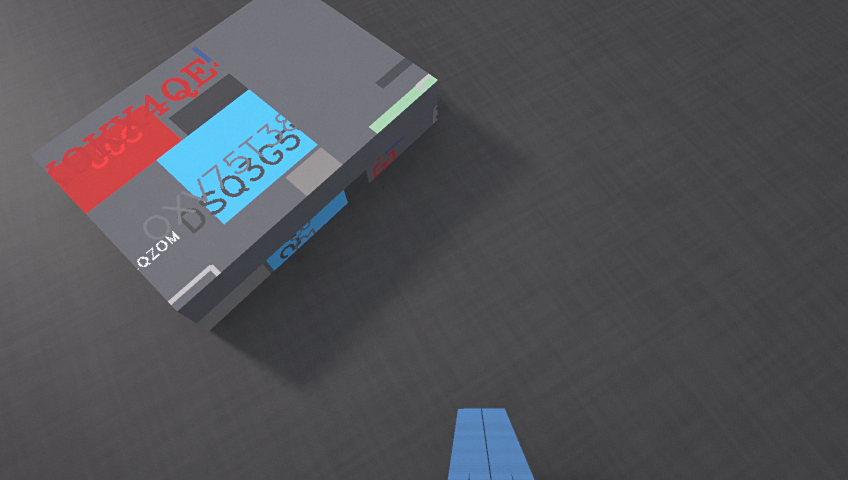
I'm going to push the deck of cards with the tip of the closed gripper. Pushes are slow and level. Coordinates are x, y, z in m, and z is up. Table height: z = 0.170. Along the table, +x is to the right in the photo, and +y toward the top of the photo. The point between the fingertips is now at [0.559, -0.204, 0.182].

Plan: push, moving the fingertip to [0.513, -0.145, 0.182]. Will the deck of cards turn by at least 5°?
No.

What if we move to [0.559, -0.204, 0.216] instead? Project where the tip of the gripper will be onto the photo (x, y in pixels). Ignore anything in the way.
[504, 393]

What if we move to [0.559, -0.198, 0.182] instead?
[479, 388]

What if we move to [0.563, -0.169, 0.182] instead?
[492, 251]

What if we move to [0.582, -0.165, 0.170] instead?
[564, 255]
